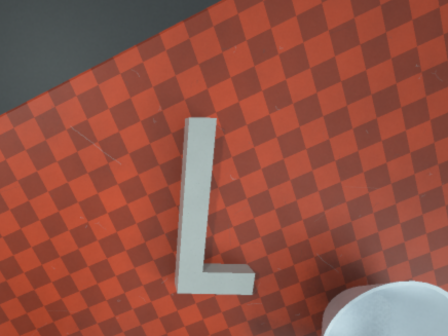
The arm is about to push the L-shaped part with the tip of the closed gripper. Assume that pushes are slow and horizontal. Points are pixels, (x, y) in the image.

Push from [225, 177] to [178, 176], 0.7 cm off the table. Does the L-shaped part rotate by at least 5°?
Yes
